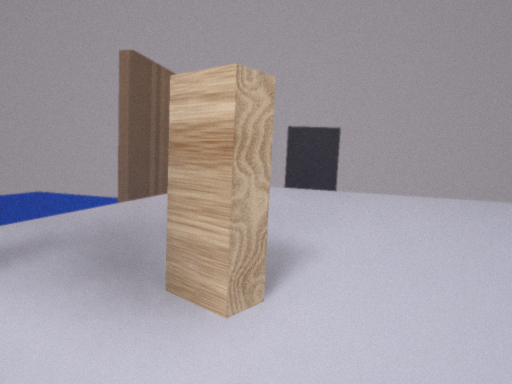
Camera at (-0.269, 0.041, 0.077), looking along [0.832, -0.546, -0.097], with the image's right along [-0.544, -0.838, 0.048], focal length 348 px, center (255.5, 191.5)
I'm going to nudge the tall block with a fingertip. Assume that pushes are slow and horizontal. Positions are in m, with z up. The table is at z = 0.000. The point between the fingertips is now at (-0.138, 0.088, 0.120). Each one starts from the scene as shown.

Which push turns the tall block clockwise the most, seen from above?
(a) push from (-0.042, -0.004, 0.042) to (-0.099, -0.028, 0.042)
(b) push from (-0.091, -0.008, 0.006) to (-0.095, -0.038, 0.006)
(b)
